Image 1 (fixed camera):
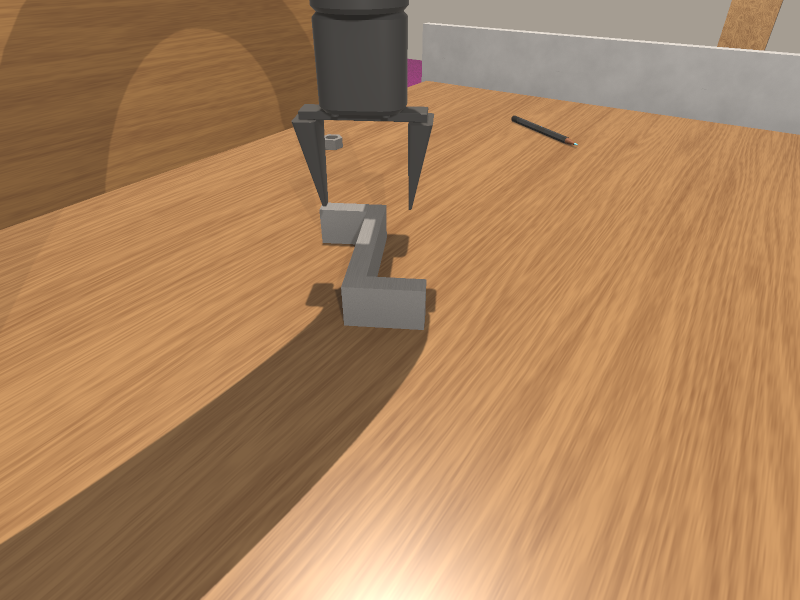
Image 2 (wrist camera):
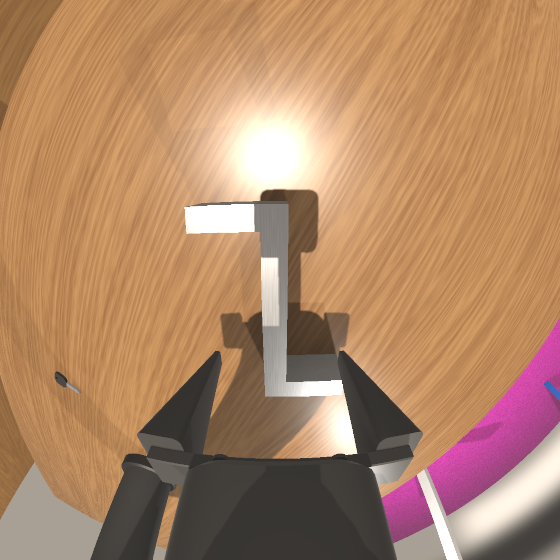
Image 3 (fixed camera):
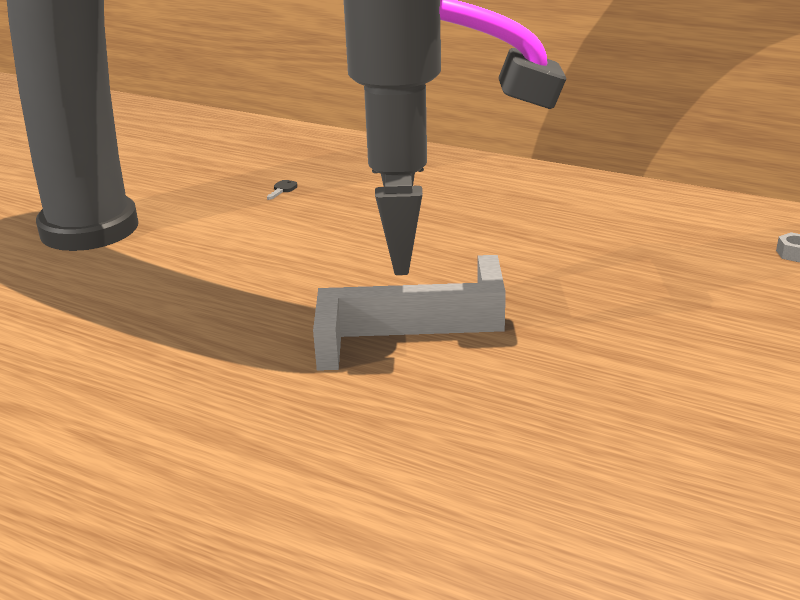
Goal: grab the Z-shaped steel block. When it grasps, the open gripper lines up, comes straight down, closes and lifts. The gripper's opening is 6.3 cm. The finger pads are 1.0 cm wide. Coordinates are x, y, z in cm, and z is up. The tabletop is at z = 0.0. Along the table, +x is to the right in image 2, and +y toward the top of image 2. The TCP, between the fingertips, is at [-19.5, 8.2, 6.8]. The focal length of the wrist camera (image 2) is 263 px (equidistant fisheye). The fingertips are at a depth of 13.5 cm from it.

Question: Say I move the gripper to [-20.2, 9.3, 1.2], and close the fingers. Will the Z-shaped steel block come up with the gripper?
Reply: Yes.

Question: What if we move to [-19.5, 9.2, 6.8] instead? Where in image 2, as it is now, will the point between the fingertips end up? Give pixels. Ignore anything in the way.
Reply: [279, 342]

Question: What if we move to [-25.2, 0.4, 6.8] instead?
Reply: [200, 437]

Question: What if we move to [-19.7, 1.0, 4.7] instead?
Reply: [277, 415]

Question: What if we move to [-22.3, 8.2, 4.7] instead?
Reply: [233, 337]
